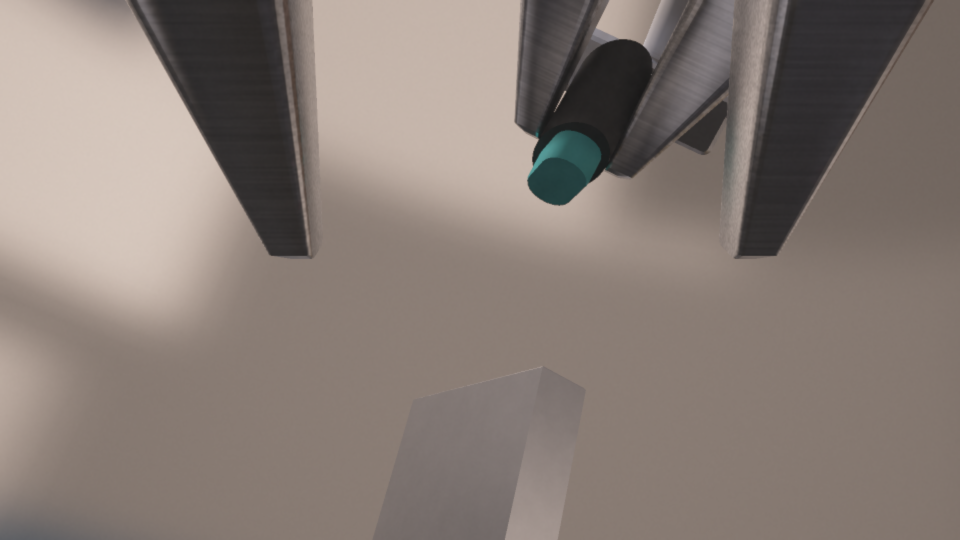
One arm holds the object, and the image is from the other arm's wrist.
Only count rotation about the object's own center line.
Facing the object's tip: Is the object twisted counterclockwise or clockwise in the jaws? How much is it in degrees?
Clockwise, 13.1°

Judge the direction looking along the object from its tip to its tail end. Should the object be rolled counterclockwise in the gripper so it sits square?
Yes

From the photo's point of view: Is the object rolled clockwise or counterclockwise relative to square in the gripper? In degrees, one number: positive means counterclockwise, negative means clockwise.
-13.1

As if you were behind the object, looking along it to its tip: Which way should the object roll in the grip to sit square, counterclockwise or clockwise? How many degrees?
Clockwise, 13.1°
